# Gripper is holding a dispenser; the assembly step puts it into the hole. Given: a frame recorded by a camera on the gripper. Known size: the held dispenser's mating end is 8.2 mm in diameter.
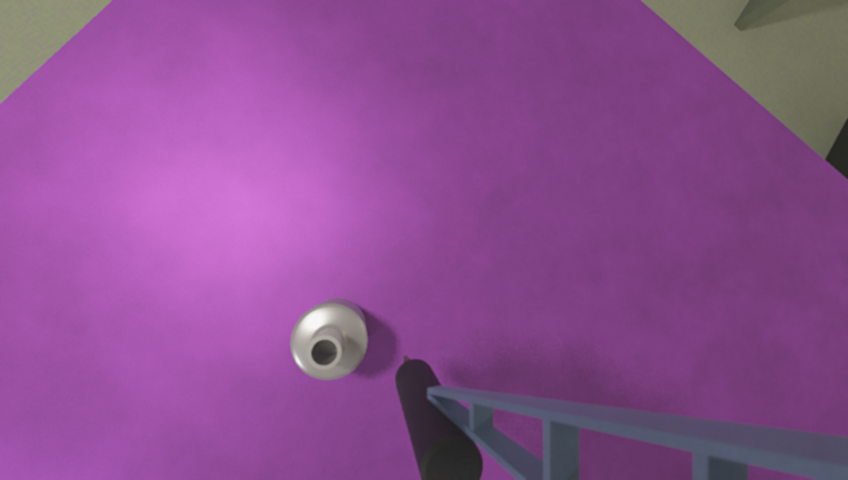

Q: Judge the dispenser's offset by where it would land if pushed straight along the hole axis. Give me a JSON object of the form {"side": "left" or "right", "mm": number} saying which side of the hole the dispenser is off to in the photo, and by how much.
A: {"side": "right", "mm": 33.5}
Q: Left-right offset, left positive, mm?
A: -33.5 mm
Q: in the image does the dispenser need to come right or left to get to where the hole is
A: left
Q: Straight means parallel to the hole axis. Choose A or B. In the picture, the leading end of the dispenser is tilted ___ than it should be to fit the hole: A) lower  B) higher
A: B
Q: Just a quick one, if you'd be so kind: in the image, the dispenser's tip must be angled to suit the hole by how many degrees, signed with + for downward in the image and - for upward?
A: +6°
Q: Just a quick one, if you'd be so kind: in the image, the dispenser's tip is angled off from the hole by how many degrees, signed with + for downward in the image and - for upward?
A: -6°
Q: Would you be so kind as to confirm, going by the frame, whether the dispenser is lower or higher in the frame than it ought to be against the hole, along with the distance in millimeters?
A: Lower, 2.7 mm
